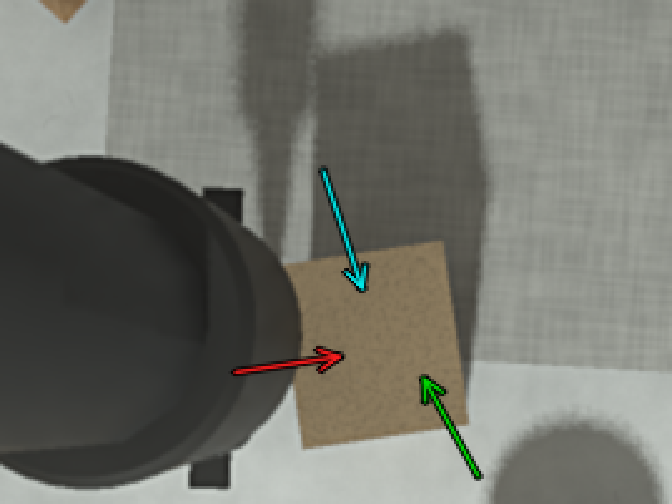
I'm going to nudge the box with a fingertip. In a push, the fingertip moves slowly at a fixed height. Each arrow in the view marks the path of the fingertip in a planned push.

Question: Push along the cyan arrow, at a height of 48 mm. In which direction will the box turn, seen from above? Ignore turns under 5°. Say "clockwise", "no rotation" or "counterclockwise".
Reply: no rotation

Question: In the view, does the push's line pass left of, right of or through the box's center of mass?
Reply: Through it

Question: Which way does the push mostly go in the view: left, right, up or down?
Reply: down
